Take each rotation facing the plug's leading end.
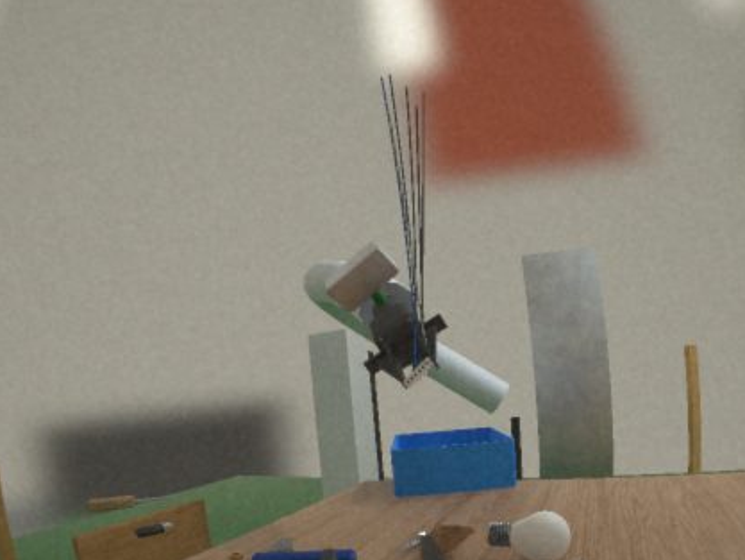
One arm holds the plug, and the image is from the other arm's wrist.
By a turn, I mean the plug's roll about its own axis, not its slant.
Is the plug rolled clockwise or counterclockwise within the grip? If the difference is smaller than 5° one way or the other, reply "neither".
counterclockwise
